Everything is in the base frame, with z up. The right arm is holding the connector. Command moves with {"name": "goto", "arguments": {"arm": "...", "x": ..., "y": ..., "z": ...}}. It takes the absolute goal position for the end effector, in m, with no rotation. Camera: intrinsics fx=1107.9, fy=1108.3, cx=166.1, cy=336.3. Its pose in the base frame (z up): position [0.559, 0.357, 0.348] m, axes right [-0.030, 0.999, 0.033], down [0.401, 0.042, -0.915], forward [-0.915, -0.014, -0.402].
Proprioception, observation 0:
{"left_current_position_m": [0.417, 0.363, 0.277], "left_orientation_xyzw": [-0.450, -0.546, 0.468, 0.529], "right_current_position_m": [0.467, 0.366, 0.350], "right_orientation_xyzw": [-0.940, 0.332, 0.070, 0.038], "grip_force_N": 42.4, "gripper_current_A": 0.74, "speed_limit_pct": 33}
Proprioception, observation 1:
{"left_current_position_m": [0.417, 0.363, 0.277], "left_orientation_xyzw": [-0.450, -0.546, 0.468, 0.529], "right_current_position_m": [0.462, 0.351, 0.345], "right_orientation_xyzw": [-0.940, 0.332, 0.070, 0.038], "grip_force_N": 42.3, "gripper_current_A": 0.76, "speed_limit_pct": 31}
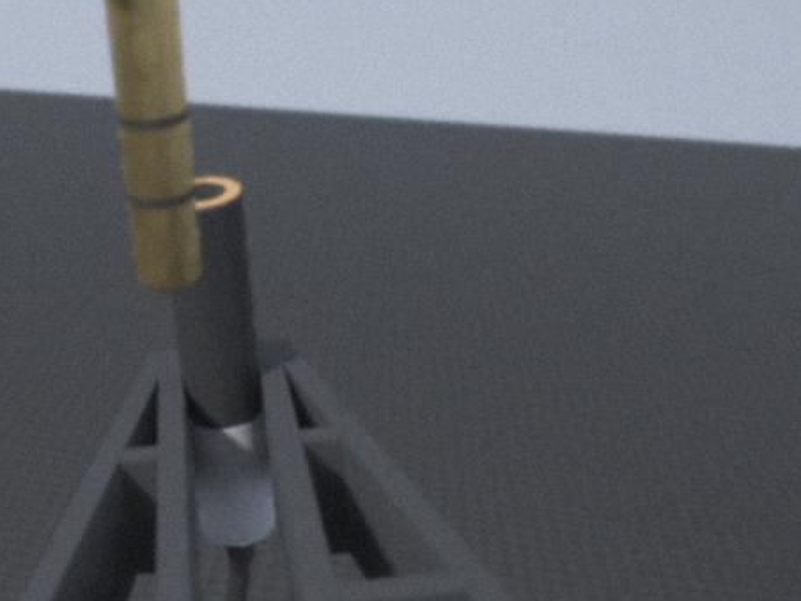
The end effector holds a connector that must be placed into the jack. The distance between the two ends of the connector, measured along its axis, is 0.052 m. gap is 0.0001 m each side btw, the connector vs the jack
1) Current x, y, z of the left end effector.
[0.417, 0.363, 0.277]
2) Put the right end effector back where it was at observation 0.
{"name": "goto", "arguments": {"arm": "right", "x": 0.467, "y": 0.366, "z": 0.350}}
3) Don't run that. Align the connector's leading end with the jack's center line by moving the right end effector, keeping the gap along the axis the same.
{"name": "goto", "arguments": {"arm": "right", "x": 0.432, "y": 0.353, "z": 0.348}}
